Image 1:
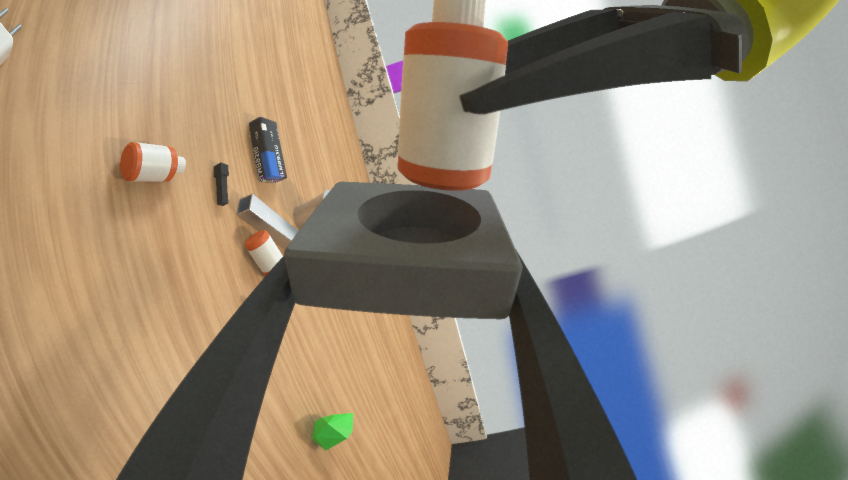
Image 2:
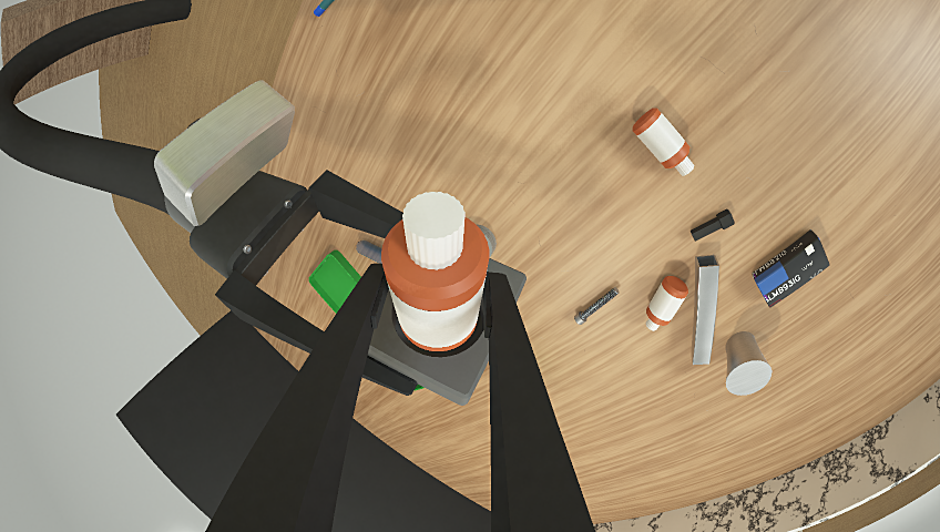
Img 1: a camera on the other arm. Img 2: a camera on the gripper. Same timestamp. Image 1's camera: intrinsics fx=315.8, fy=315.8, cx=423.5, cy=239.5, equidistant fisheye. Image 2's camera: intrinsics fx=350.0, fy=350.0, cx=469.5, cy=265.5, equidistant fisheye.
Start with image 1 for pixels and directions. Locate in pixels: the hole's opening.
(419, 212)
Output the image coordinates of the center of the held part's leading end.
(443, 175)
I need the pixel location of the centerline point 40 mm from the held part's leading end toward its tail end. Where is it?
(456, 36)
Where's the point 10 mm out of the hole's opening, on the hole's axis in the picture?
(421, 180)
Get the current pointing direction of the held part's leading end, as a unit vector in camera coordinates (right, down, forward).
[-0.07, 0.86, 0.51]
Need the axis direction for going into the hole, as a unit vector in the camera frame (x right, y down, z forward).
[-0.06, 0.87, 0.49]
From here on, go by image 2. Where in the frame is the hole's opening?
(439, 311)
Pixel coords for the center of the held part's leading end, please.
(438, 316)
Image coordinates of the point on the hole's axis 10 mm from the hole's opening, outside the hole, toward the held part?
(439, 299)
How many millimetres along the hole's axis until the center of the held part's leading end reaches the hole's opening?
10.8 mm
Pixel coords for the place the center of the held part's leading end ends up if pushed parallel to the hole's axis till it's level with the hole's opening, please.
(438, 328)
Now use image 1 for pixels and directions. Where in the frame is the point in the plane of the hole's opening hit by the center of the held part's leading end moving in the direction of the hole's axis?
(440, 209)
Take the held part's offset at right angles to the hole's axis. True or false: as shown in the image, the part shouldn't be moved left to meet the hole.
False
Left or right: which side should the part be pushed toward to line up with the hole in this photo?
left
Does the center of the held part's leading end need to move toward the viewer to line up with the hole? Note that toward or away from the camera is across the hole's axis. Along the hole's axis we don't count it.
Yes
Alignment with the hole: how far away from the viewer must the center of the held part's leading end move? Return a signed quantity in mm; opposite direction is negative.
-3.0
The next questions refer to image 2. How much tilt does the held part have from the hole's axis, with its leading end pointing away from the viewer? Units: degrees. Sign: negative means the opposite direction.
0
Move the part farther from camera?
Yes
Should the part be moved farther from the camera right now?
Yes
